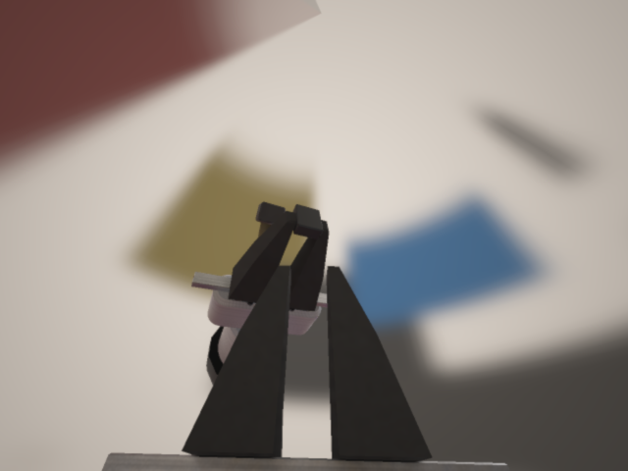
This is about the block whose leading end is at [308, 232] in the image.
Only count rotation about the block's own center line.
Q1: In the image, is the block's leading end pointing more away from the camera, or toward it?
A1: toward
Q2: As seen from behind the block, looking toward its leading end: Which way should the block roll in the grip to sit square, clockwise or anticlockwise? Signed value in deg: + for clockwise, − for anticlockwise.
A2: 0.0
